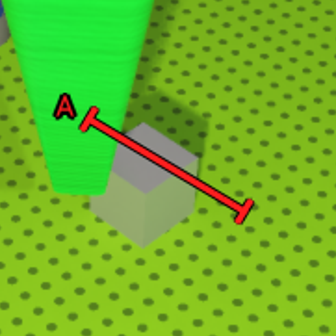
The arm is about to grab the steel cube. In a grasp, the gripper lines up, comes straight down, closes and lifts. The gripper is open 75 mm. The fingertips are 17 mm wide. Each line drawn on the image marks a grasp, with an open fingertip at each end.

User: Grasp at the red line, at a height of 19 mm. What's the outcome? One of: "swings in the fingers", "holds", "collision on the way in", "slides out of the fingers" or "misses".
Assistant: holds
